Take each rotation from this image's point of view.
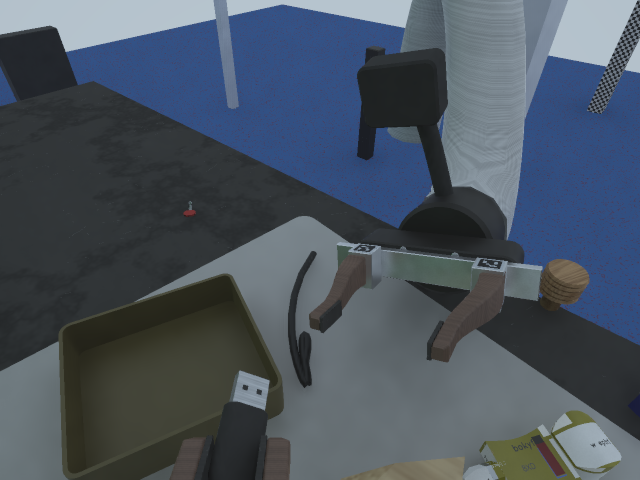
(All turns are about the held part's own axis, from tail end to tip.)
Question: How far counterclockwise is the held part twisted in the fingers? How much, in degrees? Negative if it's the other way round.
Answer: -29
